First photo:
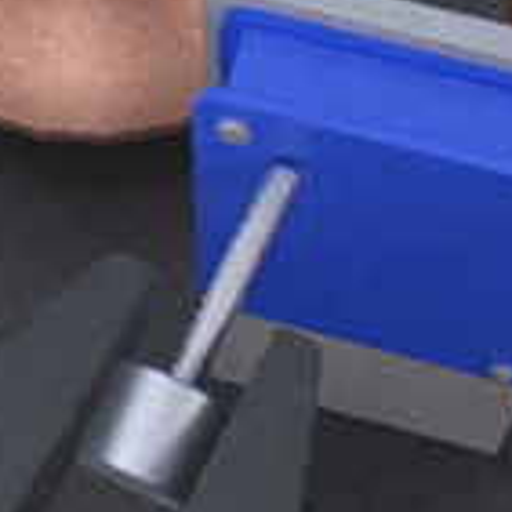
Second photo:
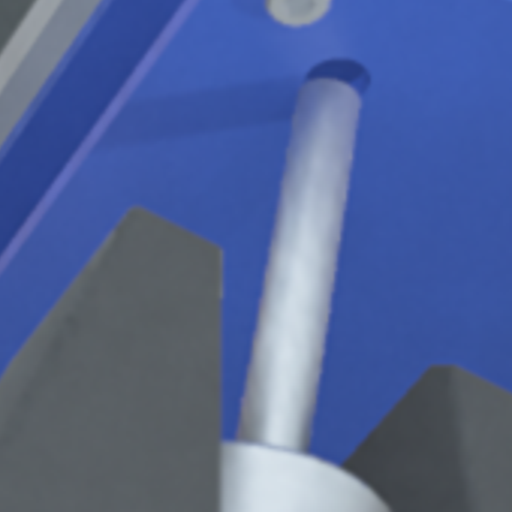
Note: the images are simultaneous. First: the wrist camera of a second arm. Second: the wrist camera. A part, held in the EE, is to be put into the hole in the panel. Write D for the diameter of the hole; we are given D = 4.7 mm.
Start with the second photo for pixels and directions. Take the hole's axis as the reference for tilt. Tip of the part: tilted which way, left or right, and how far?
13° to the right

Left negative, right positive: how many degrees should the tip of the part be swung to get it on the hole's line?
-13°

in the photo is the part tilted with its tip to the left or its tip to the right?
right

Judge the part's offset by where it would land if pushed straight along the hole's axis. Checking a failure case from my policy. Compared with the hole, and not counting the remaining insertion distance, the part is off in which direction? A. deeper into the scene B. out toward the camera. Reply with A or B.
A

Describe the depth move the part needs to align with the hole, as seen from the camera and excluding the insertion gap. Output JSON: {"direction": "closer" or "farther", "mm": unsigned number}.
{"direction": "closer", "mm": 1}

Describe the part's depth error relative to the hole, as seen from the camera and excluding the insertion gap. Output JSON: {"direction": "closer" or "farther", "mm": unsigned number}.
{"direction": "farther", "mm": 1}

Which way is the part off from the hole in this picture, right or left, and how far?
Left, 1 mm

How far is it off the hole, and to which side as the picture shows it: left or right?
1 mm to the left
